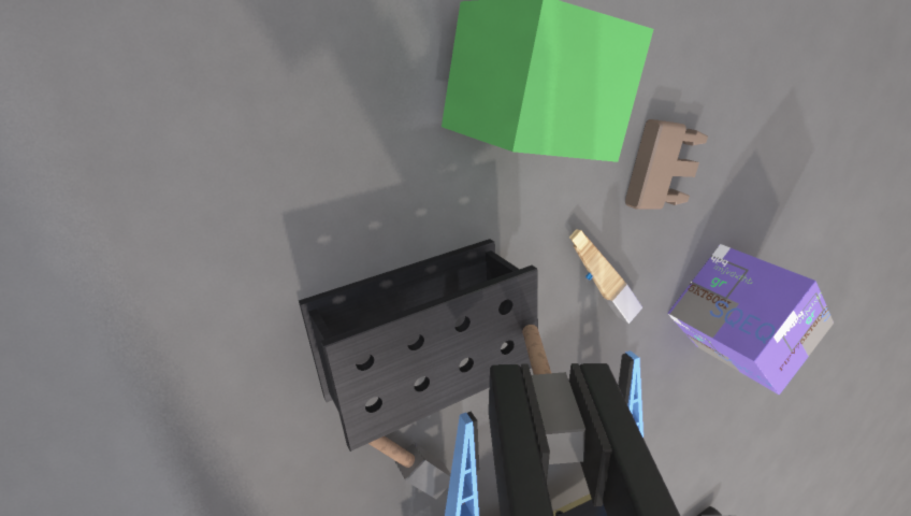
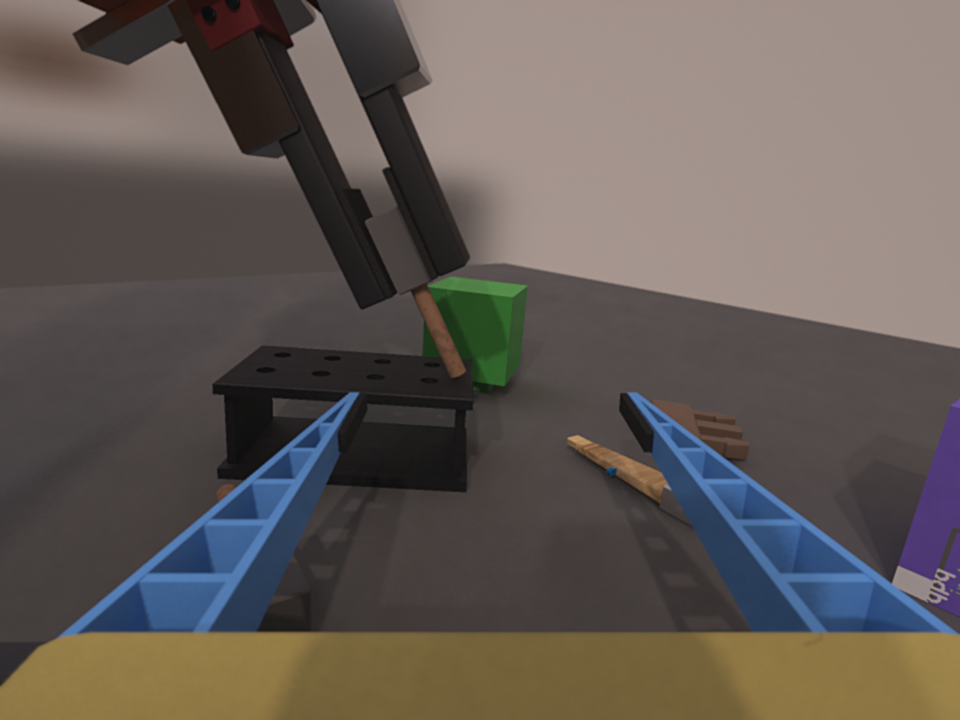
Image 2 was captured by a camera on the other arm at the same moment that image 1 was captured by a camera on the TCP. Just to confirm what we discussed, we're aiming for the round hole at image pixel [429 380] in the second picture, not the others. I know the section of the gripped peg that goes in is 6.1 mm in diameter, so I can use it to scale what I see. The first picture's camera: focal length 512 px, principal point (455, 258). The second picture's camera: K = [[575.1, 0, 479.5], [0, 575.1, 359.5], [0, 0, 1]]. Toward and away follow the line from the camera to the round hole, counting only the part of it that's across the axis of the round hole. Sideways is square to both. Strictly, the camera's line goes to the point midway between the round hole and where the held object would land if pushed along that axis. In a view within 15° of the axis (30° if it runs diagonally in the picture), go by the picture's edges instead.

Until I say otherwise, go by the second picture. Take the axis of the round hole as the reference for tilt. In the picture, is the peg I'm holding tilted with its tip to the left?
No
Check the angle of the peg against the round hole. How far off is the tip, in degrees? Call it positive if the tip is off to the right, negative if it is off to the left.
+28°
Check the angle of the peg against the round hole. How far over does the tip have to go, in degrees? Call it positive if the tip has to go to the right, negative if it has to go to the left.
-28°
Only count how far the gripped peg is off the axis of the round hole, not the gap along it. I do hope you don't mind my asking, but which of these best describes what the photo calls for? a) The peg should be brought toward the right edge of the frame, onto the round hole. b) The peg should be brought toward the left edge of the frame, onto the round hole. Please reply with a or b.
b
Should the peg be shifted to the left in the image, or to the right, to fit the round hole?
It should be shifted to the left.
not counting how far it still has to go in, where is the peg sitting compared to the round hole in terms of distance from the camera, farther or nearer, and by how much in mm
farther, 4.5 mm
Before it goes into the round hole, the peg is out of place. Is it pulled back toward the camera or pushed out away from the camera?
Pushed out
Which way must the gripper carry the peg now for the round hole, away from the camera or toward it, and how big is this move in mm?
Toward the camera, 4.5 mm.
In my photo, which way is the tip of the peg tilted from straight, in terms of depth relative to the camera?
Toward the camera
